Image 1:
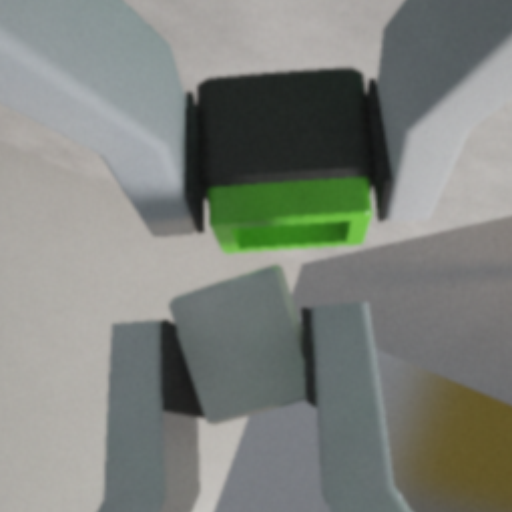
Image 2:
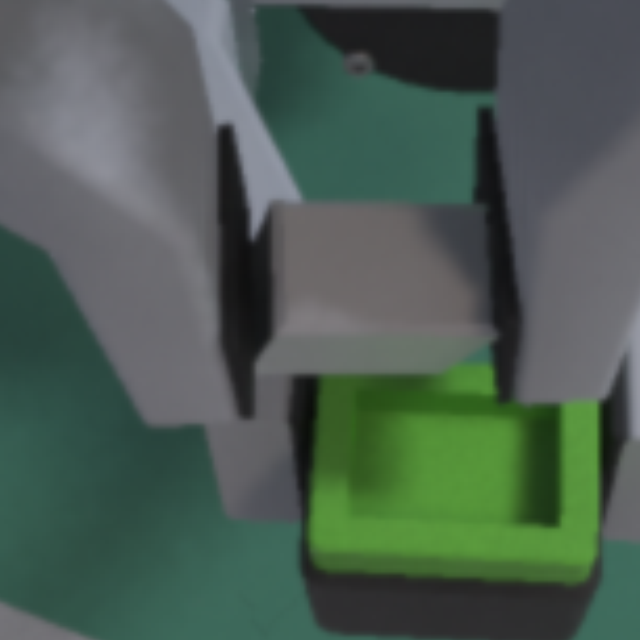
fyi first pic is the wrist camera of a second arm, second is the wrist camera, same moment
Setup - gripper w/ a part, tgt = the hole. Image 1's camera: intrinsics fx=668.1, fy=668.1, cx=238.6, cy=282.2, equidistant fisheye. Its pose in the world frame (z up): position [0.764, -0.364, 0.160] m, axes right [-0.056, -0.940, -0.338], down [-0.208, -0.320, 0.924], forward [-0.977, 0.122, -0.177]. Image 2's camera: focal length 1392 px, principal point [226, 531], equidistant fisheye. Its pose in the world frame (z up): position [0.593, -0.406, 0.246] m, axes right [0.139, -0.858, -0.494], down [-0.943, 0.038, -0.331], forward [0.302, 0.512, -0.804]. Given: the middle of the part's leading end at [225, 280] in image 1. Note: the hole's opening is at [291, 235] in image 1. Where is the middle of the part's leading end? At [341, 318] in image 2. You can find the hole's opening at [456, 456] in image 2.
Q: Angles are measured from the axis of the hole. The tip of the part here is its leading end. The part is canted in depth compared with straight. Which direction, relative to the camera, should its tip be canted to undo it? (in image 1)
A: Away from the camera
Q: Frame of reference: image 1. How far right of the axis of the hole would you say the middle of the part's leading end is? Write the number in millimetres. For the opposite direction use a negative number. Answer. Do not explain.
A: -12.2
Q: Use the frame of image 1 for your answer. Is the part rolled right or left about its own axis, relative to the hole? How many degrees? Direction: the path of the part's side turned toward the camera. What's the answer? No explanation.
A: 7 degrees left
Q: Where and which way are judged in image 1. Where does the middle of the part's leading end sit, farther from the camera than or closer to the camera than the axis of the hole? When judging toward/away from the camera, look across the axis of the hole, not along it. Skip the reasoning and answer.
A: closer
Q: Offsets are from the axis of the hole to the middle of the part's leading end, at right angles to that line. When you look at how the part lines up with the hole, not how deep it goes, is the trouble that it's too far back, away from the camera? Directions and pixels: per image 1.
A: No
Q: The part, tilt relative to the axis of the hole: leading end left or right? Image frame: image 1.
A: left
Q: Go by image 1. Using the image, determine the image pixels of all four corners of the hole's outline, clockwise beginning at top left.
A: [230, 228], [351, 220], [346, 241], [238, 249]
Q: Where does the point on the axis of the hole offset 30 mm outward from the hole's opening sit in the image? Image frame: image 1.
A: [301, 397]
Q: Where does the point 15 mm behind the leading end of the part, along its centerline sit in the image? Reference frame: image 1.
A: [252, 364]
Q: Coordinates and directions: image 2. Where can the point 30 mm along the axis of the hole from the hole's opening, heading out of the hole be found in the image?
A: [464, 318]
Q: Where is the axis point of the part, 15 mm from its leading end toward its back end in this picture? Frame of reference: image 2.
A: [370, 285]
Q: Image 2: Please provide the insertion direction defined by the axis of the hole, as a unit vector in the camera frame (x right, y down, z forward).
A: [0.13, 0.32, 0.94]
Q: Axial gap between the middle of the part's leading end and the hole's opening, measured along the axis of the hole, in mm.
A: 9.9 mm
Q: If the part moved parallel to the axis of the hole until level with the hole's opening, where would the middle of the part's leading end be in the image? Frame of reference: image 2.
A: [346, 362]
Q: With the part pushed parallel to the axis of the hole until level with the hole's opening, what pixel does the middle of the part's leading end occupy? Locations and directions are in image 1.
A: [223, 224]
